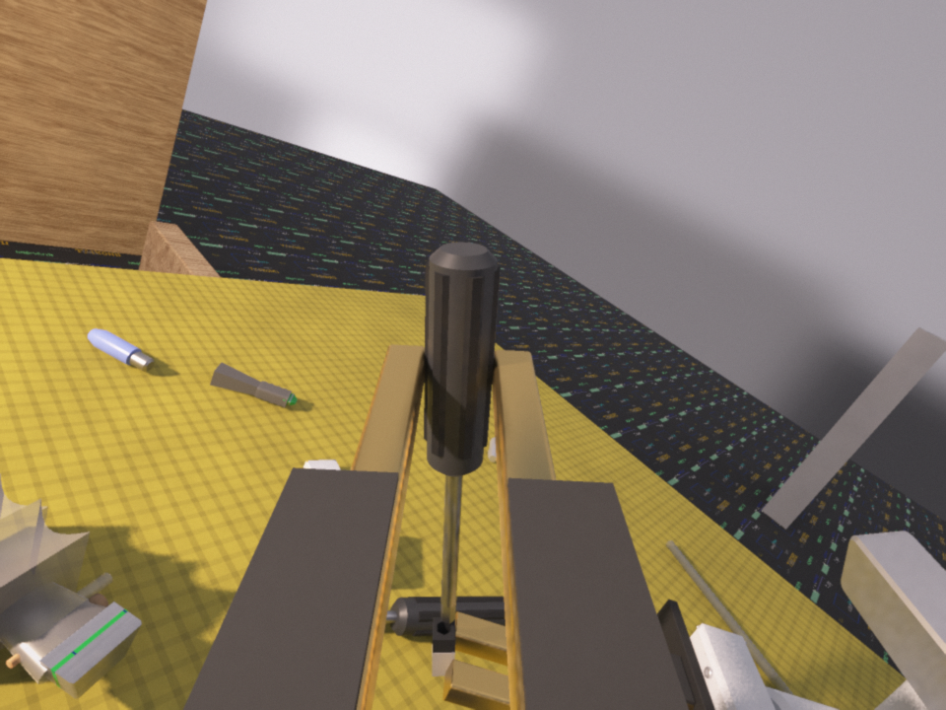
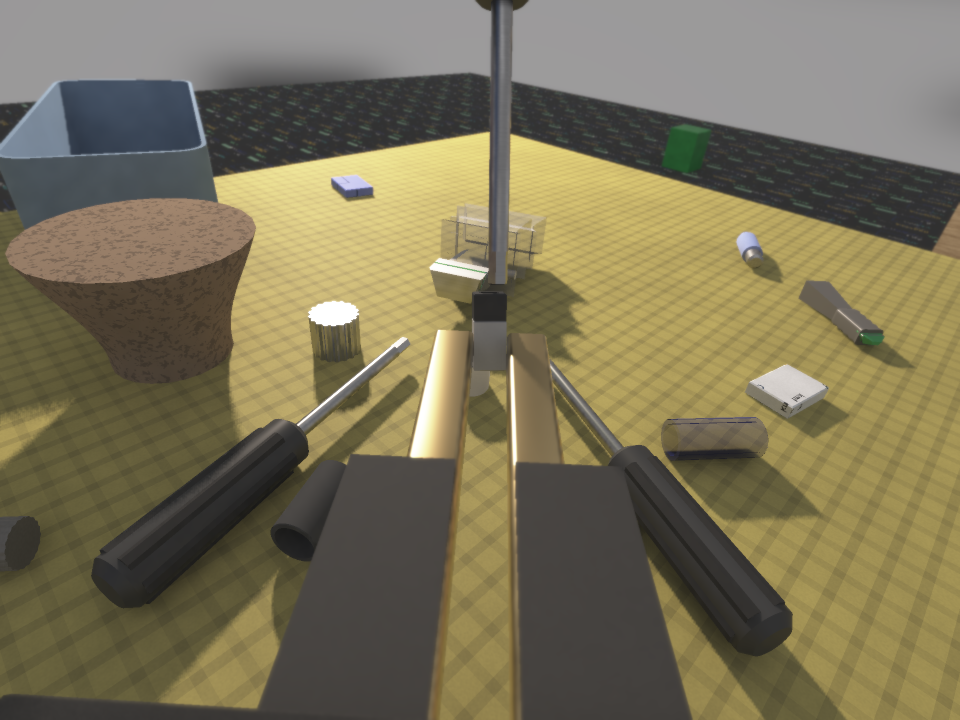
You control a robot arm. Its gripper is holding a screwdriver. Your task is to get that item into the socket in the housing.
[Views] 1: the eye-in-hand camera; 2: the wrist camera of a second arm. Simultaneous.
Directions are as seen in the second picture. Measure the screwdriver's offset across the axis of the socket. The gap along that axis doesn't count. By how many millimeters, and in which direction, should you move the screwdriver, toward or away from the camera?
1.2 mm away from the camera
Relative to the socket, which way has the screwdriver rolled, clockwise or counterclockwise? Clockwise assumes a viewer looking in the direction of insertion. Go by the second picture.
Counterclockwise
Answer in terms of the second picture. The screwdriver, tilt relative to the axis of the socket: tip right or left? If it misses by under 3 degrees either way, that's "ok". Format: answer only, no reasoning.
ok
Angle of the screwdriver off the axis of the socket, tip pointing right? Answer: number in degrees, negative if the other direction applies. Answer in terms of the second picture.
0
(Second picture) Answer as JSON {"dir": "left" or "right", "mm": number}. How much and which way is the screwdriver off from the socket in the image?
{"dir": "right", "mm": 2.6}
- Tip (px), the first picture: [447, 617]
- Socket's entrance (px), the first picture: [444, 627]
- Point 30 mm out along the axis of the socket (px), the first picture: [446, 575]
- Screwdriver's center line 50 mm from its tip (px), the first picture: [451, 525]
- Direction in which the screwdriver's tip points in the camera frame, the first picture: [-0.04, 0.89, 0.45]
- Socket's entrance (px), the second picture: [489, 292]
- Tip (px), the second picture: [497, 284]
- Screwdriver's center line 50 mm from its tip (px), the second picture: [500, 110]
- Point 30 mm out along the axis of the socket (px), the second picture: [489, 192]
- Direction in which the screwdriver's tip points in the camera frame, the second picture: [-0.01, 0.98, 0.20]
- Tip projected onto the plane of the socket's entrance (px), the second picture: [497, 293]
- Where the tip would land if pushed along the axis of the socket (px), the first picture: [447, 622]
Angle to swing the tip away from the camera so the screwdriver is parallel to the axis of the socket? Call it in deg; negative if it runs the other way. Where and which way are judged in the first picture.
0
